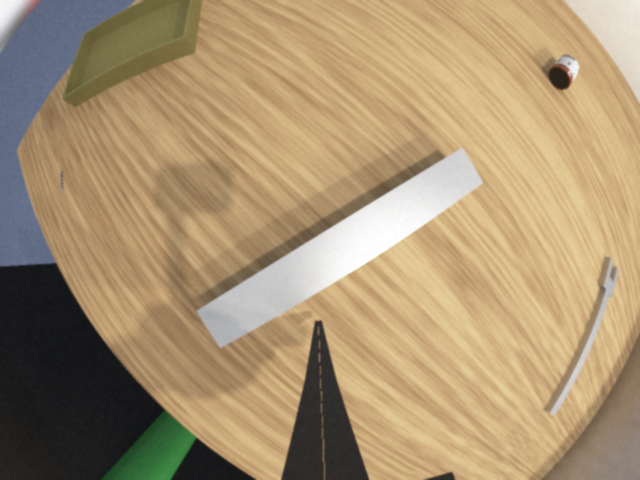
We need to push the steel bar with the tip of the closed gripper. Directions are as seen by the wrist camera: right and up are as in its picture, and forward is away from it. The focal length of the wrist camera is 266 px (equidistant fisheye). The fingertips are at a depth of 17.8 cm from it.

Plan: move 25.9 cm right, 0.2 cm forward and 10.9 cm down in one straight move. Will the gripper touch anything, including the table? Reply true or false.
false

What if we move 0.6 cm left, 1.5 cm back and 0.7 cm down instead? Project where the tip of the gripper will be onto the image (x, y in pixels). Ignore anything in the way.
(309, 340)

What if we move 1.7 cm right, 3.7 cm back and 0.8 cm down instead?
(347, 354)
